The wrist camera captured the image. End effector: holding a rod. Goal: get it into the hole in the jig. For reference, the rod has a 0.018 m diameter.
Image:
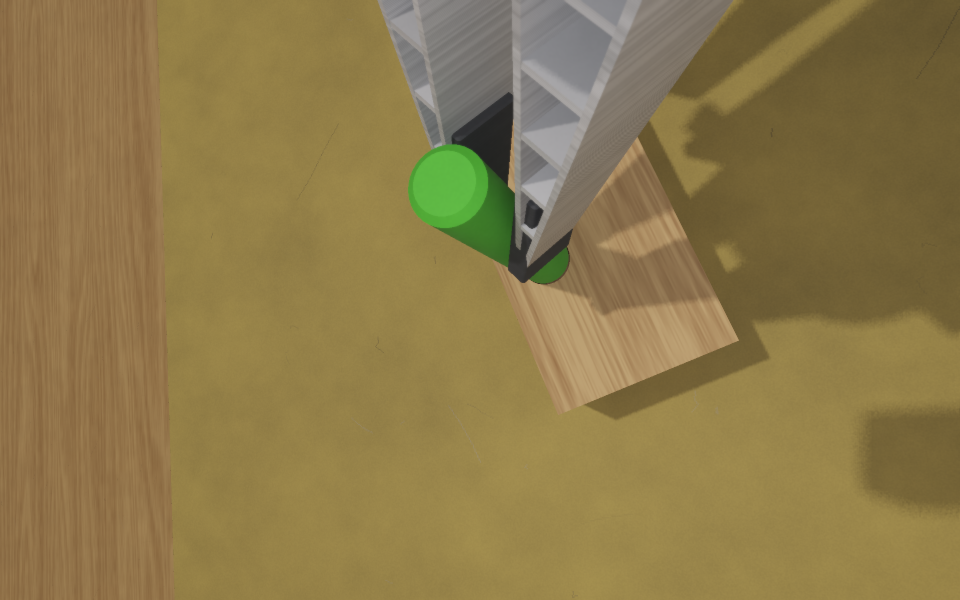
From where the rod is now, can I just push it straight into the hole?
Yes. It's lined up and straight, so guide it straight in.
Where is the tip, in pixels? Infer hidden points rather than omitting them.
[544, 259]
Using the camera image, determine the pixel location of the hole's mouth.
[544, 259]
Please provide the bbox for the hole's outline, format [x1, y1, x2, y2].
[520, 234, 569, 284]
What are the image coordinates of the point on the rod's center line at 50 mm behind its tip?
[509, 232]
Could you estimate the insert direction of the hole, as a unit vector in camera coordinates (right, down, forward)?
[0.30, 0.09, 0.95]
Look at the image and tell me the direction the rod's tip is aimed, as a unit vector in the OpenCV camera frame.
[0.30, 0.09, 0.95]
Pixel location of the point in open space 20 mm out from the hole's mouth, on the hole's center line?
[532, 250]
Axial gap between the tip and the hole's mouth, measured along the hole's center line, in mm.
Can't tell exactly when looking along the axis: roughly 0 to 16 mm. A look from the side would help.
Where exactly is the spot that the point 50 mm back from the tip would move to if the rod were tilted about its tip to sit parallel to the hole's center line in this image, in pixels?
[508, 232]
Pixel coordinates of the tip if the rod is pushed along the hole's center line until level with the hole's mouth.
[544, 259]
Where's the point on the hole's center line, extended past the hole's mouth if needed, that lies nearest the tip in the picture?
[544, 259]
